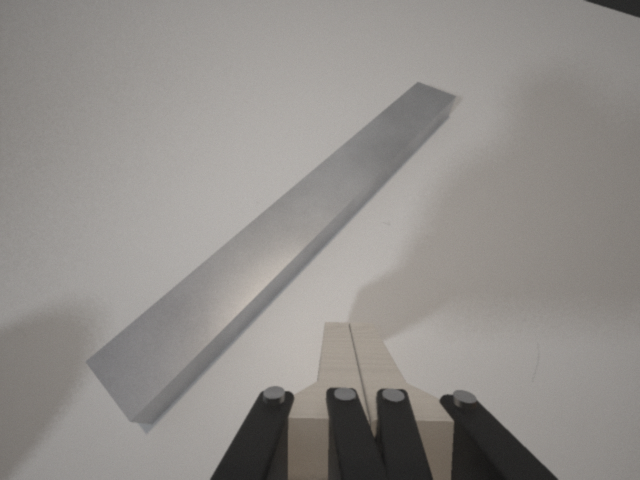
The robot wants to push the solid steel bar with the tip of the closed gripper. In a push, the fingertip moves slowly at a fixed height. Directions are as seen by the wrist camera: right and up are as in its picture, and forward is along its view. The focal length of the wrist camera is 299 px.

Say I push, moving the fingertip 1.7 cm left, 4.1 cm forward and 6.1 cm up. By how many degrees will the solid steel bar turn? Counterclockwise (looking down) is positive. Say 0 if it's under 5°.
-13
